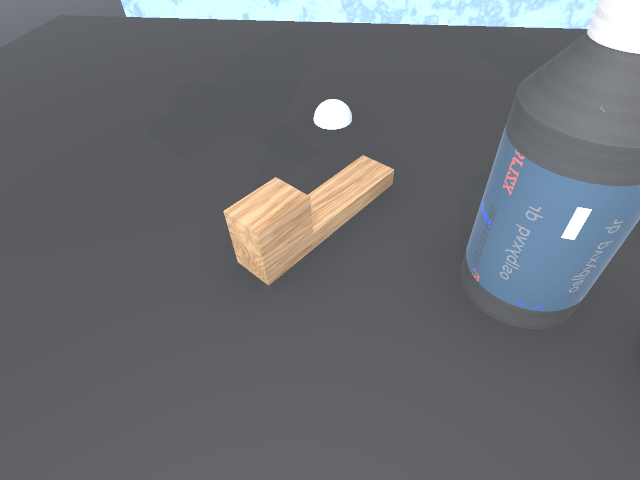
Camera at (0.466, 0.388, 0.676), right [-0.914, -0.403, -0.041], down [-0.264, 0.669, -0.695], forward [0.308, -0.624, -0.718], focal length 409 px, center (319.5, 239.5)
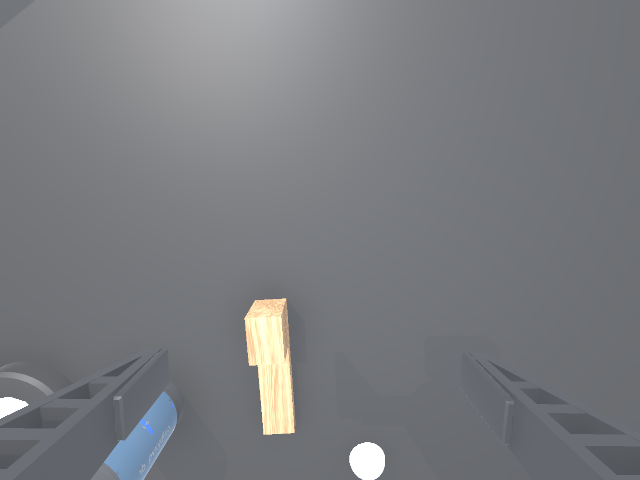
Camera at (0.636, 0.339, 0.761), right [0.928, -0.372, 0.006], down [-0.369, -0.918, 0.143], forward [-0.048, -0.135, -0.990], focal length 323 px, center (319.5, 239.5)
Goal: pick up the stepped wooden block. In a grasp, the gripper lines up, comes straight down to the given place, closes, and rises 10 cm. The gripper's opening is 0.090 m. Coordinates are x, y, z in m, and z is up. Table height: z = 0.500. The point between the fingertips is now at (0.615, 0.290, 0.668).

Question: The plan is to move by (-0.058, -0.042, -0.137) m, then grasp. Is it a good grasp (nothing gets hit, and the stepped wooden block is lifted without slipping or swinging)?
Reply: Yes

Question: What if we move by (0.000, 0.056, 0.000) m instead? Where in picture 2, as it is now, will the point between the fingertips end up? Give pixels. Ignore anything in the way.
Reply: (242, 198)

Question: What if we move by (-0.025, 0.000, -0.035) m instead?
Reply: (260, 344)
